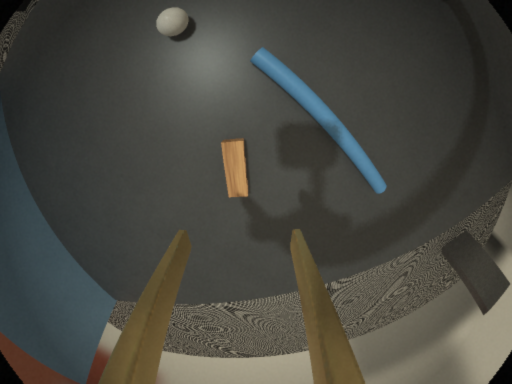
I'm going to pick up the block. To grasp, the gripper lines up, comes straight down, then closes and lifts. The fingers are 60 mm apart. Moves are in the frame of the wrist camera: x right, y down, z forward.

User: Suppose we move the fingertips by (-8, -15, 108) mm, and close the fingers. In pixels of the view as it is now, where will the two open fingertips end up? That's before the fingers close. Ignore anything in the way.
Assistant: (214, 202) and (266, 201)

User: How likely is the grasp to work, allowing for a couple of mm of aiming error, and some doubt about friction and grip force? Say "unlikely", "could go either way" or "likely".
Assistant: unlikely
